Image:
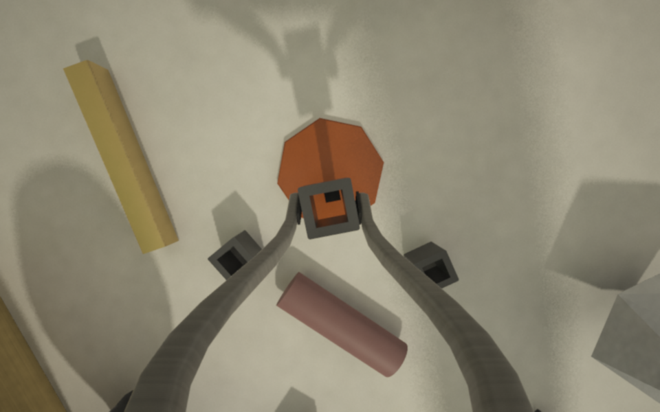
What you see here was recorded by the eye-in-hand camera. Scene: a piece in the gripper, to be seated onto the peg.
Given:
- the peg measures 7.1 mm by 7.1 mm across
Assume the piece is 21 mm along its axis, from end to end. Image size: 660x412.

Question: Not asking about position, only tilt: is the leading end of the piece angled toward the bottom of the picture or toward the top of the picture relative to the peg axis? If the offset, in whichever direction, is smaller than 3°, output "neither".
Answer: neither
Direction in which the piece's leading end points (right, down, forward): [0.00, -0.11, 0.99]
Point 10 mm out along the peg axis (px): (332, 195)
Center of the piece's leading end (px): (329, 203)
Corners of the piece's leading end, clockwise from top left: (302, 185), (346, 177), (355, 221), (311, 229)
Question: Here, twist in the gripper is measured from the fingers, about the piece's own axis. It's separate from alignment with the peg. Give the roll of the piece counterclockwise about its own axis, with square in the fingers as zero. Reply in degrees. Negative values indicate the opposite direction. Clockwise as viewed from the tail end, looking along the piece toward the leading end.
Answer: +11
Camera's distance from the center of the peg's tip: 12.3 cm
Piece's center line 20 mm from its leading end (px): (329, 208)
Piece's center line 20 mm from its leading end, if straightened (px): (329, 208)
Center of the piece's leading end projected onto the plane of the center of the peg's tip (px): (329, 203)
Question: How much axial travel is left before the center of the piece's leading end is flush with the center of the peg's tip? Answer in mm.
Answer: Hard to tell from nearly end-on: about 0 to 6 mm. A look from the side would help.
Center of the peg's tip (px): (331, 193)
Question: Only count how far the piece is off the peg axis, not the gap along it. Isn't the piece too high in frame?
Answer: No
